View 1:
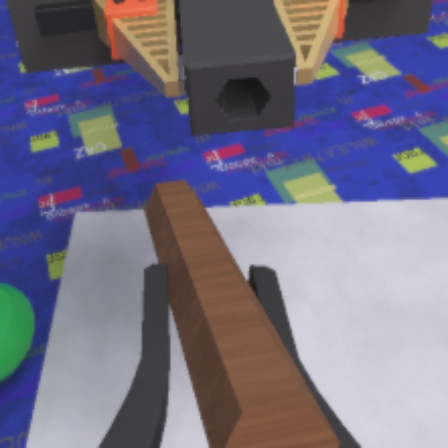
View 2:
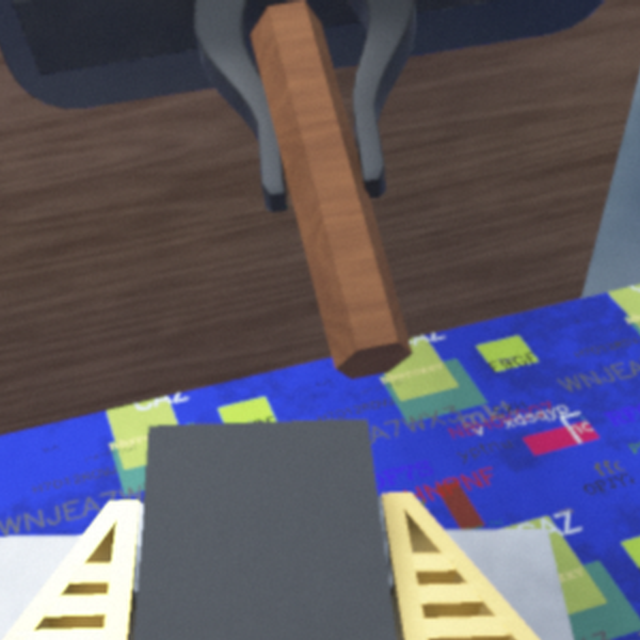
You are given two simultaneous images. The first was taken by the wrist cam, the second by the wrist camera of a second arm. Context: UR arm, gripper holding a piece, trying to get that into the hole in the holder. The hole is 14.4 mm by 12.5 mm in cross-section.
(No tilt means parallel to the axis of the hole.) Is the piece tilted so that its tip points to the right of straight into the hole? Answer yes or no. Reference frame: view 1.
no

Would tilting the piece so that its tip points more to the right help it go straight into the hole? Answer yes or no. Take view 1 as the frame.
yes

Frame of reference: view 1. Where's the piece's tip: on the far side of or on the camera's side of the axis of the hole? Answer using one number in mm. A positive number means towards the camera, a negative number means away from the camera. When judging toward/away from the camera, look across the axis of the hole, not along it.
-6.2

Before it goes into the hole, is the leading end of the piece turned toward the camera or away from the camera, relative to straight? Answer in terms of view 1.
away

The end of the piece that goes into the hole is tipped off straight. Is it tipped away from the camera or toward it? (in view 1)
away
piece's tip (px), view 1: (172, 205)
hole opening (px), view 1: (243, 99)
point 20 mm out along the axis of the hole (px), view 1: (254, 147)
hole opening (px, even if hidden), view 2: (256, 475)
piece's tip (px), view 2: (374, 361)
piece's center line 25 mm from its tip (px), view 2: (339, 229)
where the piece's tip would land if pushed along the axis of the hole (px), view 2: (394, 502)
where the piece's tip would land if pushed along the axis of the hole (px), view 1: (170, 127)
